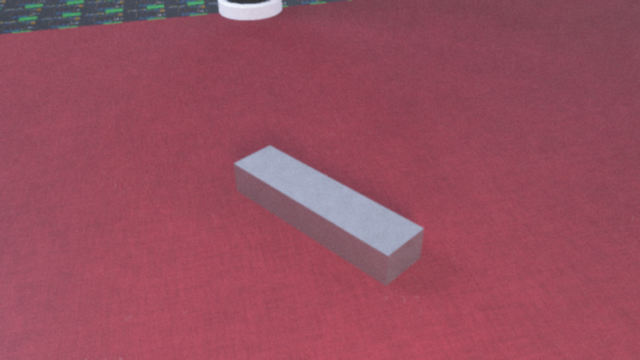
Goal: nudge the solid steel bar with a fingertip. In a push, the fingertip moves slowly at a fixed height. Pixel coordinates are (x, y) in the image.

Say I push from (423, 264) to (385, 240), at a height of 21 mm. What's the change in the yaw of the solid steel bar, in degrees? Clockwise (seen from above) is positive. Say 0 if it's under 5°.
0
